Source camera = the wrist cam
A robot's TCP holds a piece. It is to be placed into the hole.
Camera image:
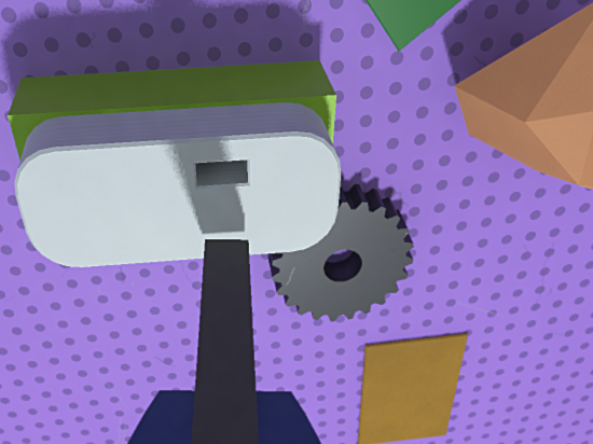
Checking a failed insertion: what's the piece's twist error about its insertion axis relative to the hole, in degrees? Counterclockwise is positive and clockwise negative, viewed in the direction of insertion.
-3°
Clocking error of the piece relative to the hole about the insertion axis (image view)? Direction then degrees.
CW 3 deg
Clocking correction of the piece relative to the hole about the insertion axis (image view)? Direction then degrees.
CCW 3 deg
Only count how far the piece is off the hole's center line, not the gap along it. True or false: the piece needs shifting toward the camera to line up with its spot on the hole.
True
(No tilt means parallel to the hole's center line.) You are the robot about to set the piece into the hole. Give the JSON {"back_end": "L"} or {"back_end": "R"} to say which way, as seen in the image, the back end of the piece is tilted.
{"back_end": "L"}
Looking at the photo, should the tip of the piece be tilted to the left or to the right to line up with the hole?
To the left.
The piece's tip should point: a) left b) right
a
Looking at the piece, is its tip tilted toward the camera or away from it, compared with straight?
away
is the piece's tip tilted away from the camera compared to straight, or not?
yes
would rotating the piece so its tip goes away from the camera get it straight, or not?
no
